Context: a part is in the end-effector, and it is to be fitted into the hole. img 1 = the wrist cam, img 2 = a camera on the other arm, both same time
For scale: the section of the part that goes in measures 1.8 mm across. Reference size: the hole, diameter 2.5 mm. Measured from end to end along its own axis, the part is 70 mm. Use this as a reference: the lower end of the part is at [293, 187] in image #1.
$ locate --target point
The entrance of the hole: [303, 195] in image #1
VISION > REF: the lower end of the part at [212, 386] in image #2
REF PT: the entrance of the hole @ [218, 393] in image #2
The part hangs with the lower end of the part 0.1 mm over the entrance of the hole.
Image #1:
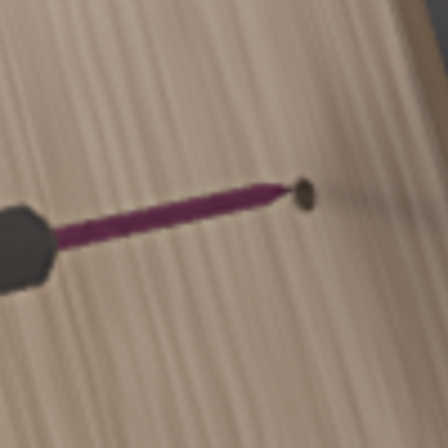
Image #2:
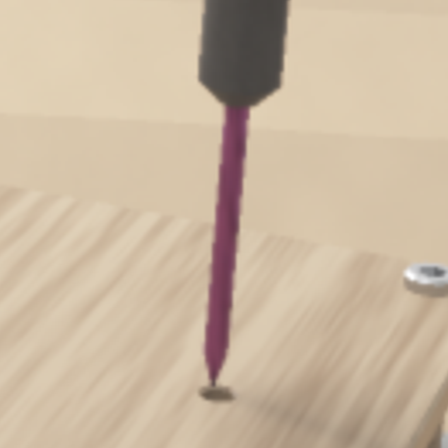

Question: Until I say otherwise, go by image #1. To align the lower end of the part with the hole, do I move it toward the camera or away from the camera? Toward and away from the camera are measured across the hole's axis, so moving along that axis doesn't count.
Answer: toward

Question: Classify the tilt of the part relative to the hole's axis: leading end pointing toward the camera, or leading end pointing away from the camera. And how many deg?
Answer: 0°

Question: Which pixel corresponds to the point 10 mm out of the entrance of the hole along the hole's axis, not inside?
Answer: [196, 219]

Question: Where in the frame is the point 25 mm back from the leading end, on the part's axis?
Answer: [16, 248]

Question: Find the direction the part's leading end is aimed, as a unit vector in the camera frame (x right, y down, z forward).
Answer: [0.88, -0.15, 0.46]

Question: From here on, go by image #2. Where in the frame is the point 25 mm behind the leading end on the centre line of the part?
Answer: [240, 66]

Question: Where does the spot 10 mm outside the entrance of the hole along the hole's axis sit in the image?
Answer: [229, 269]

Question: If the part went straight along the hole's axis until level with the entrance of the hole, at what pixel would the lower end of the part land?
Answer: [212, 387]

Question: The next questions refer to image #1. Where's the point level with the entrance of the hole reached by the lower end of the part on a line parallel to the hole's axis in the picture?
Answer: [295, 187]
